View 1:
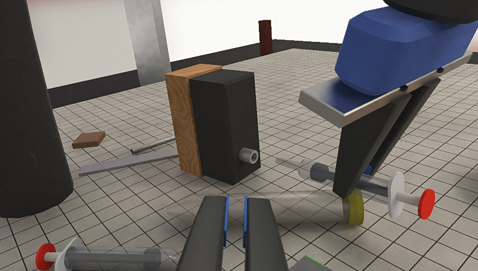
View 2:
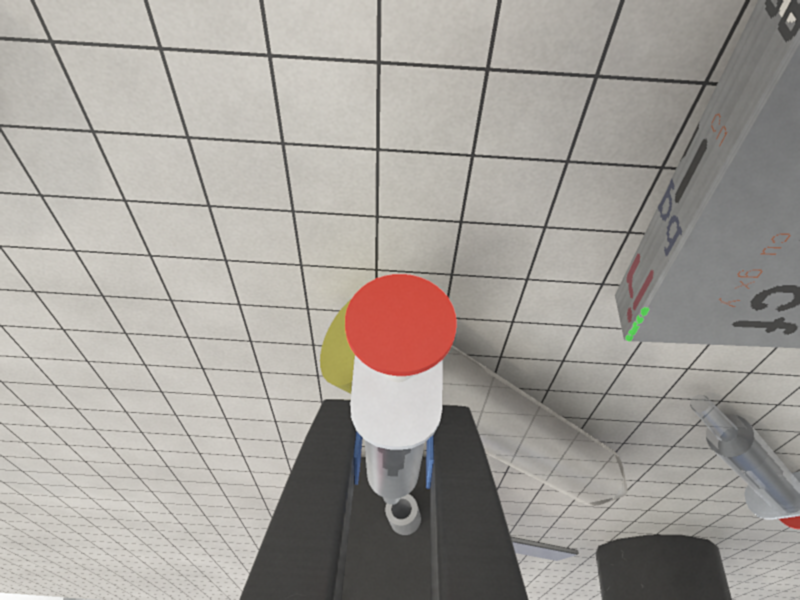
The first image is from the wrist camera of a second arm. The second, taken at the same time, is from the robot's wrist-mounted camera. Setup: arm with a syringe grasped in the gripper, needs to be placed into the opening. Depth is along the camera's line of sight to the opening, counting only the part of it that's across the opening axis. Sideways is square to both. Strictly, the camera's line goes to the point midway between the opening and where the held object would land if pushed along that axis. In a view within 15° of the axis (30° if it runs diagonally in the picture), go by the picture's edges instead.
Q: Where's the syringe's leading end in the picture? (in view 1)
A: (277, 160)
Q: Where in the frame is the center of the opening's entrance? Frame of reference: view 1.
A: (254, 157)
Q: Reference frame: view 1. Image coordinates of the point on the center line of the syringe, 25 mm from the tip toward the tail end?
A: (305, 168)
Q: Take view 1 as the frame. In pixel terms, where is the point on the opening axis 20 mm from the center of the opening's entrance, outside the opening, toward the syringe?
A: (276, 163)
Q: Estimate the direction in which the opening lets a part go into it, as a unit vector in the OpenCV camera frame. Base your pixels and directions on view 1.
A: [-0.76, -0.19, 0.63]
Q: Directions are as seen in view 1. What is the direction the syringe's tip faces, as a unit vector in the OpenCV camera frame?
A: [-0.64, -0.16, 0.76]
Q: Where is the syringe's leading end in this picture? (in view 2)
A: (391, 495)
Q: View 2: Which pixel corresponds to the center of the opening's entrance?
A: (401, 508)
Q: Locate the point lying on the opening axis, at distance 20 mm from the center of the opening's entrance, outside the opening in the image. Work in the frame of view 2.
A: (392, 486)
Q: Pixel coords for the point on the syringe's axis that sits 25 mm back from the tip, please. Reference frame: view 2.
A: (392, 471)
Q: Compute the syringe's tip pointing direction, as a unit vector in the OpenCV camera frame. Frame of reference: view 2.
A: [-0.02, 0.52, 0.86]
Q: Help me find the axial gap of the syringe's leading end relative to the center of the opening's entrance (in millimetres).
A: 21.2 mm
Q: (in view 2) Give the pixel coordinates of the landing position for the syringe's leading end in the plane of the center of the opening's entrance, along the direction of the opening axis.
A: (401, 518)
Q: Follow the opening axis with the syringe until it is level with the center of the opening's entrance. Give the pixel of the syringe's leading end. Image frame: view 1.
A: (253, 153)
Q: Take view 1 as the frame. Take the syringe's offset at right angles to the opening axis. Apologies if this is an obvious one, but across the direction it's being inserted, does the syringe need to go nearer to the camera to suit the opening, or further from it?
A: further
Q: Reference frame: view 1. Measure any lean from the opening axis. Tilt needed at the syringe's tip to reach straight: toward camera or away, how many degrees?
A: Toward, 10°
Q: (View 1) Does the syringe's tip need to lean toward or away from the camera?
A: It needs to lean toward the camera.
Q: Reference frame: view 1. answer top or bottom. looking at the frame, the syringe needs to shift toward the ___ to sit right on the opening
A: bottom
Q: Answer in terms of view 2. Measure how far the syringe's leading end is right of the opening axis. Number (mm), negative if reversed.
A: -1.2
